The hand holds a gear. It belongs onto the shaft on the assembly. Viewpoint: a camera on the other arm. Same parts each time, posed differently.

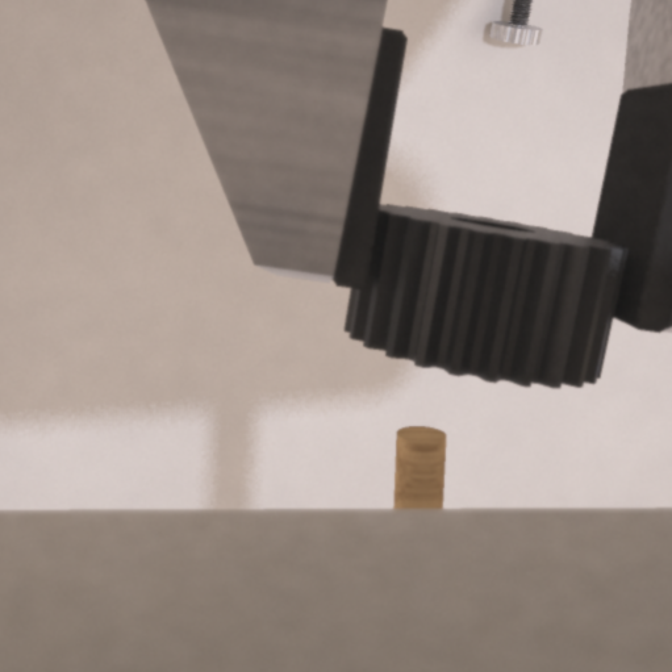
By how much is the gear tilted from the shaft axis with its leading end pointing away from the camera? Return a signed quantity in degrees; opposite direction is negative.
-1

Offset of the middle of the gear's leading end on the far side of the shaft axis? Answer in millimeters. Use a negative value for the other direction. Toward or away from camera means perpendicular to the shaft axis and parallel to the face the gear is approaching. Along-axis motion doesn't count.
-17

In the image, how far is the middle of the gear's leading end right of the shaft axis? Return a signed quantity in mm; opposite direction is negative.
4
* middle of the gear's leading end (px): (468, 348)
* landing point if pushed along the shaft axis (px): (460, 506)
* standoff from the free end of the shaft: 13 mm

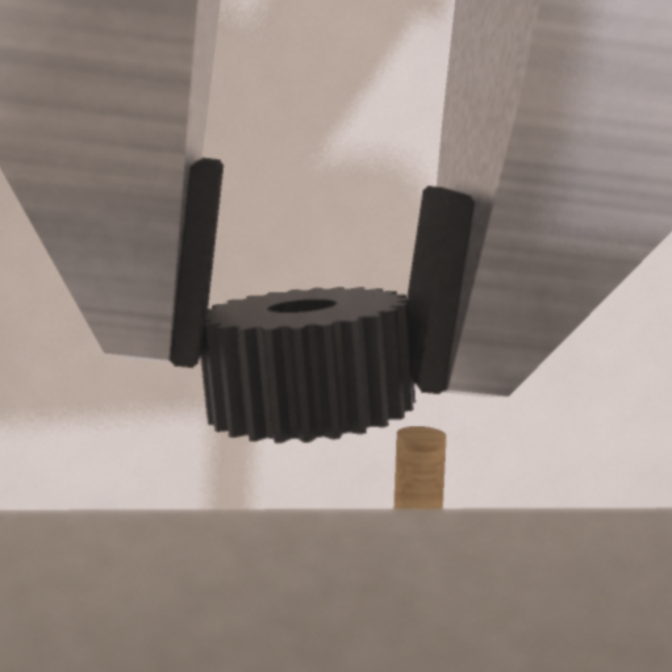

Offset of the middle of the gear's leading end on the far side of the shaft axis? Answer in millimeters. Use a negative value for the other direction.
-5

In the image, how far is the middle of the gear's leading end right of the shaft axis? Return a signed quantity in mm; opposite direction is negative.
-11
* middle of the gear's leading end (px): (310, 407)
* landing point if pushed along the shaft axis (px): (310, 446)
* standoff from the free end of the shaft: 4 mm

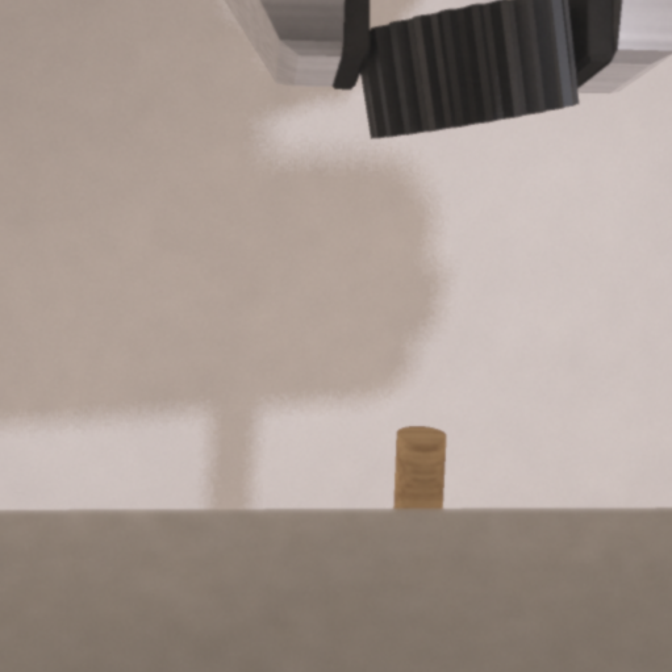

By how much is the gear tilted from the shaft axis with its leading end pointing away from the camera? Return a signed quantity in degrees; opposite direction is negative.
3

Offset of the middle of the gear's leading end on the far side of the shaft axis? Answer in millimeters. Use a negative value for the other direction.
2

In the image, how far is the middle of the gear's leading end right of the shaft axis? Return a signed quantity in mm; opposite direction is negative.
3
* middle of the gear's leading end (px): (472, 121)
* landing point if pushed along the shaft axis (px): (456, 430)
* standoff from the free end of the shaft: 31 mm

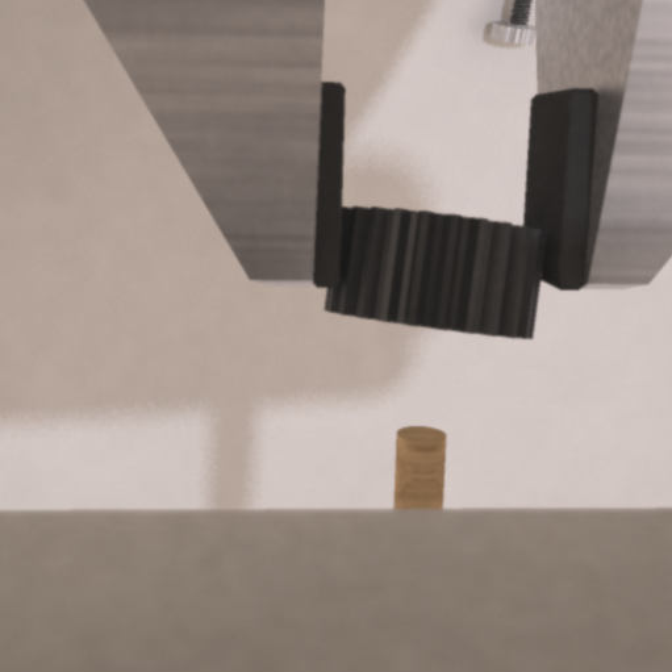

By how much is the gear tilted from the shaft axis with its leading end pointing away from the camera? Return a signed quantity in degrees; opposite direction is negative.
-10

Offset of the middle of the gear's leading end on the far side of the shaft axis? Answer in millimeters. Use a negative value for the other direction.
-3

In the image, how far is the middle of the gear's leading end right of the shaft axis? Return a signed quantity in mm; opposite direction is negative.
0
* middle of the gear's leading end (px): (426, 324)
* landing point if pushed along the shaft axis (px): (421, 442)
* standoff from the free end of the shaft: 12 mm

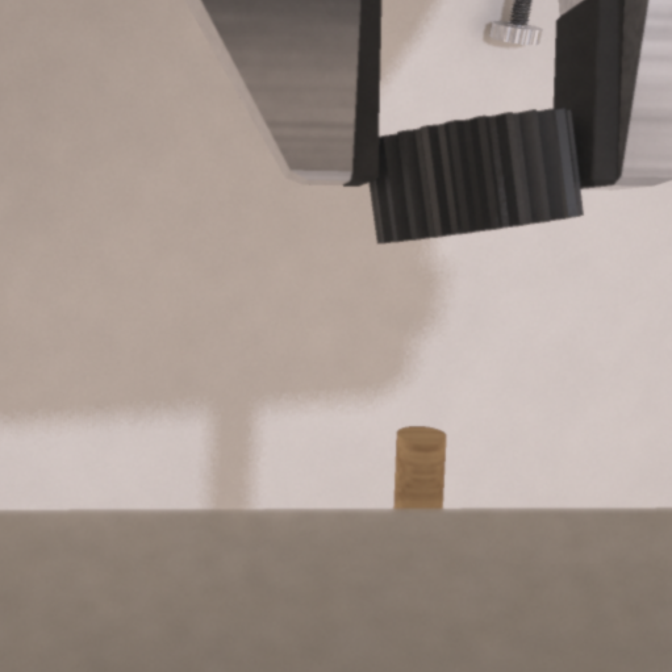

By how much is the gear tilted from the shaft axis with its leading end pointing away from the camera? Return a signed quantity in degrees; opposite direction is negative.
-4

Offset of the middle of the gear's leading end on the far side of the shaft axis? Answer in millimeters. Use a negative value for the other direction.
1

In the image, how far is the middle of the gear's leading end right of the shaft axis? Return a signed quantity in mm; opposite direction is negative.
5
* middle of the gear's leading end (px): (477, 229)
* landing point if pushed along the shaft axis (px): (467, 432)
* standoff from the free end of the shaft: 21 mm

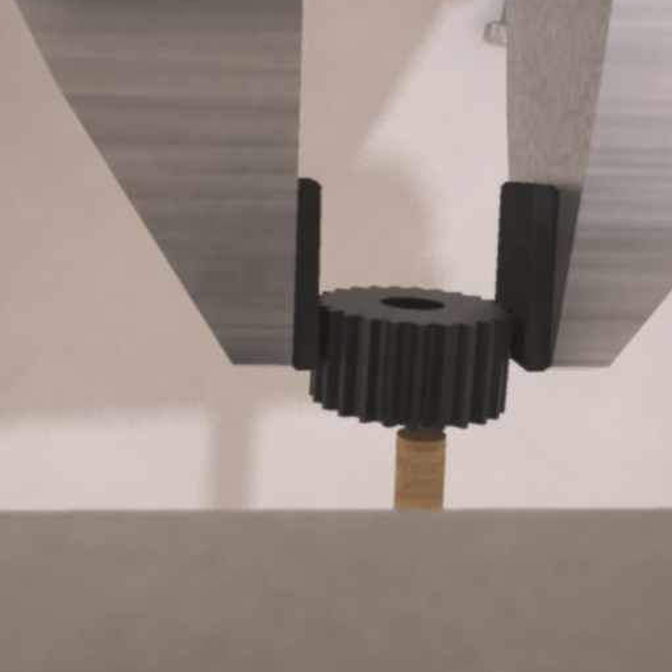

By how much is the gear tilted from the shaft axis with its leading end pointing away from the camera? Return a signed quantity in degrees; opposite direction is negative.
0

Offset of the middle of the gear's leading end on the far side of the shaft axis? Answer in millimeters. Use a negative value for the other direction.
2

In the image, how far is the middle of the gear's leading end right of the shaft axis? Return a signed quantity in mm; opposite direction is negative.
-2
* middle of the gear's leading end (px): (406, 397)
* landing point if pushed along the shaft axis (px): (404, 428)
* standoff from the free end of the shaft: 3 mm

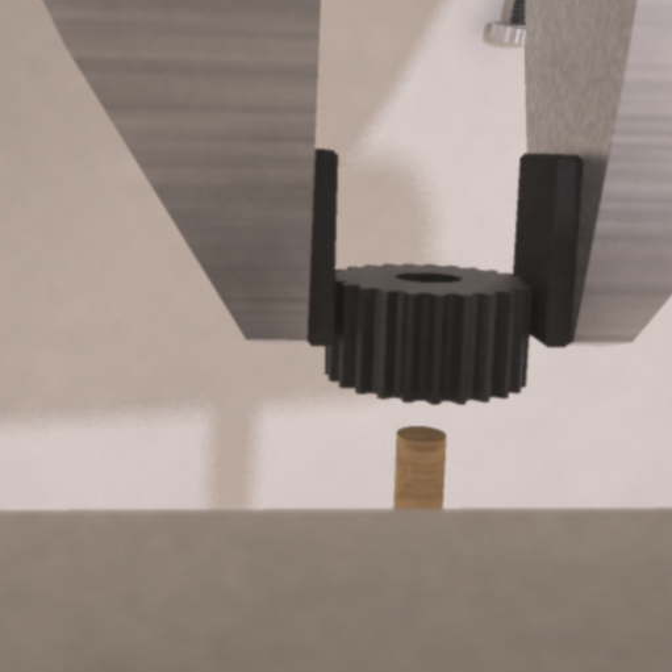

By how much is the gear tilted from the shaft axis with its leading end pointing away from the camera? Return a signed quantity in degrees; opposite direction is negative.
0

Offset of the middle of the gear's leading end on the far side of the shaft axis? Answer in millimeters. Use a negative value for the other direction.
0

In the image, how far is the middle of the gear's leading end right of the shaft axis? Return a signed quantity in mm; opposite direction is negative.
0
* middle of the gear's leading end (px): (424, 375)
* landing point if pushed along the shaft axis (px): (421, 434)
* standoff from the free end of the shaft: 6 mm

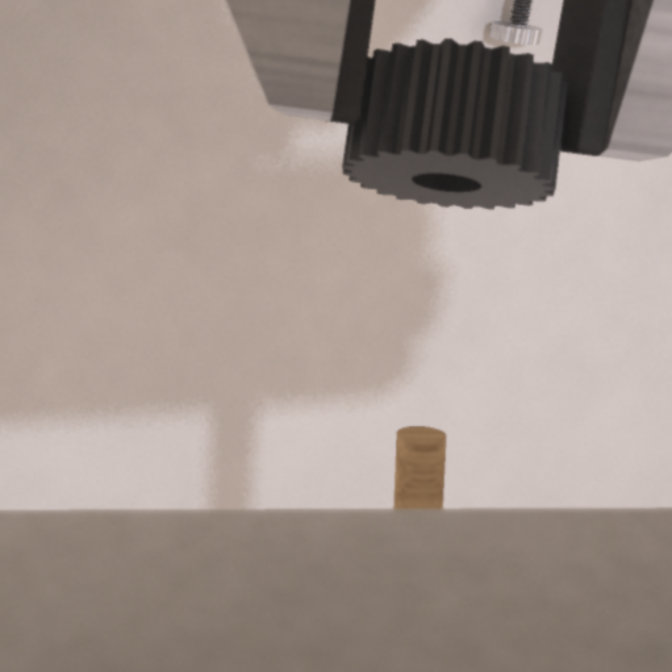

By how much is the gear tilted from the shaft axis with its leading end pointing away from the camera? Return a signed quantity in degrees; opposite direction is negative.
-17

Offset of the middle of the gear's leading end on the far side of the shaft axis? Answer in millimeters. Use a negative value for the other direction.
-2

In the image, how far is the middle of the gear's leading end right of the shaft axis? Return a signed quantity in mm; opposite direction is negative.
1
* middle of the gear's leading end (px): (446, 183)
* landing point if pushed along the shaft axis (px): (434, 440)
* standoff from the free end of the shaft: 25 mm
